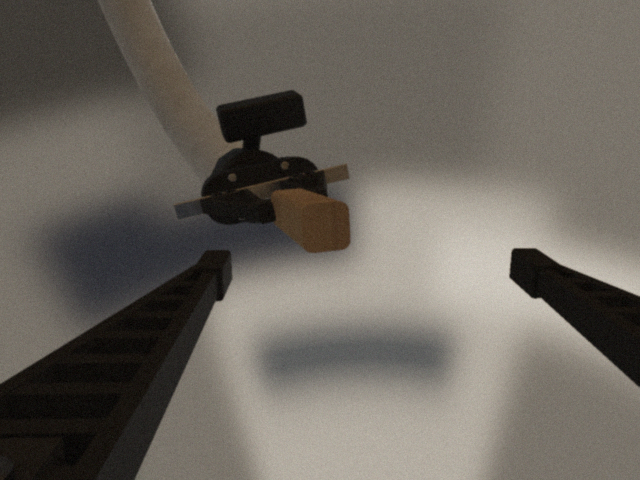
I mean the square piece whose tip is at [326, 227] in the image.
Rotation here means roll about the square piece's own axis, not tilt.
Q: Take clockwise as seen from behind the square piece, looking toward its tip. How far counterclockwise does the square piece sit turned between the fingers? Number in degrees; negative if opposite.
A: 9
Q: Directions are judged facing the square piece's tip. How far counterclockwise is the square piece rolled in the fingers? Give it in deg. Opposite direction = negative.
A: -9
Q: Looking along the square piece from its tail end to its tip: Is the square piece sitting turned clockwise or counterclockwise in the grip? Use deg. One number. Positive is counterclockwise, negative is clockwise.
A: 9
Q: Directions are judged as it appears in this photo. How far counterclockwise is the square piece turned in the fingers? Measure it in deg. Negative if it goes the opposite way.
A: -9
